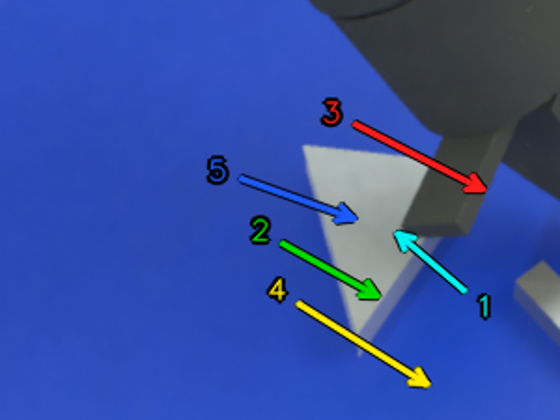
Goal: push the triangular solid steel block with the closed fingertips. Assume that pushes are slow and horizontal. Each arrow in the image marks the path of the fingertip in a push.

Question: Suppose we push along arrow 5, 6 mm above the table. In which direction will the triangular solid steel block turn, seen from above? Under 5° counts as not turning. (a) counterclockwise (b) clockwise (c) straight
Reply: b
